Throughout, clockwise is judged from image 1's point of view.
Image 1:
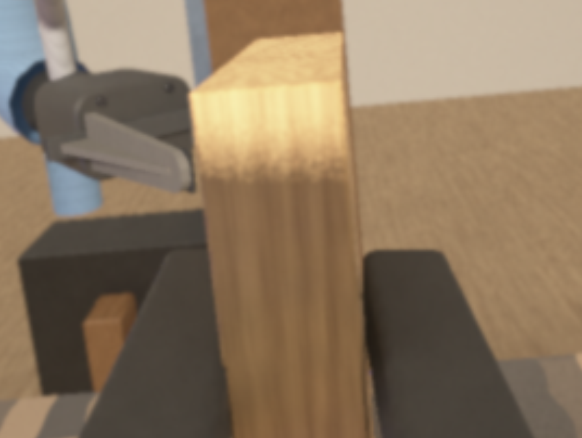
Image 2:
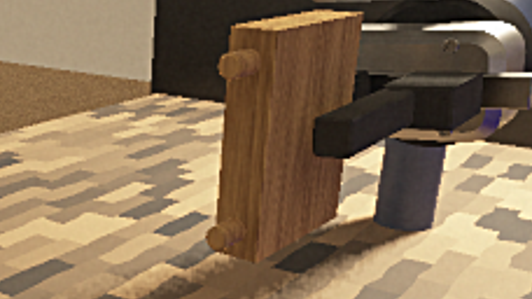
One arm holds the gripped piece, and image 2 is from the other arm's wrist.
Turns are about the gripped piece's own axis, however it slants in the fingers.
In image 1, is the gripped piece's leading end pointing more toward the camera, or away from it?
Away
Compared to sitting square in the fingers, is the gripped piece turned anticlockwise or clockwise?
Anticlockwise
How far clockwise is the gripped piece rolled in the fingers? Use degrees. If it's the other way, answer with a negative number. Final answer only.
-5.2
